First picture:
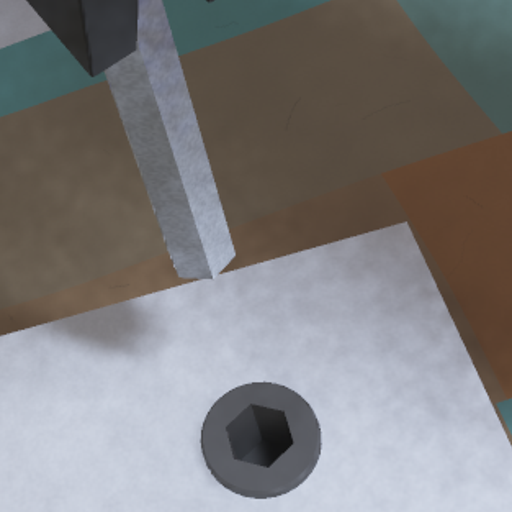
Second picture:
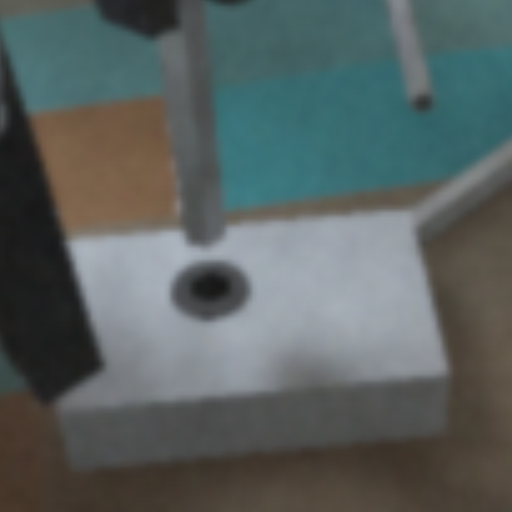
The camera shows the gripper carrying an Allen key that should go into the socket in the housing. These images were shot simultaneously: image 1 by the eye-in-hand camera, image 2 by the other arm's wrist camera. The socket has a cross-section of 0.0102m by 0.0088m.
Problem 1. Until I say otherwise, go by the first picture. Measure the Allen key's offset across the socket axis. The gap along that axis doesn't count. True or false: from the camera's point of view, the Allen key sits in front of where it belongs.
False
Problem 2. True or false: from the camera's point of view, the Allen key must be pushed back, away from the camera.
False
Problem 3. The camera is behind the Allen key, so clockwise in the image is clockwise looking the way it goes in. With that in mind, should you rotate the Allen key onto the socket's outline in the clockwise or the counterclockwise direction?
Rotate it in the clockwise direction.
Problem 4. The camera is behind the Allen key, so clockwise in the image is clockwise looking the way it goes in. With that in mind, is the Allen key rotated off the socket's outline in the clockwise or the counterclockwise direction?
It's rotated off in the counterclockwise direction.
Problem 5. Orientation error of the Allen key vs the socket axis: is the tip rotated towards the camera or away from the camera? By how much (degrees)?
towards, 2°
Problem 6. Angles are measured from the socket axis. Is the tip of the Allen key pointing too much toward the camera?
Yes
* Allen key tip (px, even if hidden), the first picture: (202, 256)
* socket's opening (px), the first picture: (259, 434)
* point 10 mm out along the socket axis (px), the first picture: (247, 400)
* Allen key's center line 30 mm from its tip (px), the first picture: (152, 100)
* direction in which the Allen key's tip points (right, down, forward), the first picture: [0.27, 0.71, 0.65]
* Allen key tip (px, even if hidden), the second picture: (204, 233)
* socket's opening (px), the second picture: (210, 286)
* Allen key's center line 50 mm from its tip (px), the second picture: (180, 23)
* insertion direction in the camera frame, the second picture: [0.04, 0.72, 0.70]
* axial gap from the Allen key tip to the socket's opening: 27 mm
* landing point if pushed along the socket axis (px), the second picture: (214, 328)
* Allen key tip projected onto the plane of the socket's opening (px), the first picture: (236, 360)
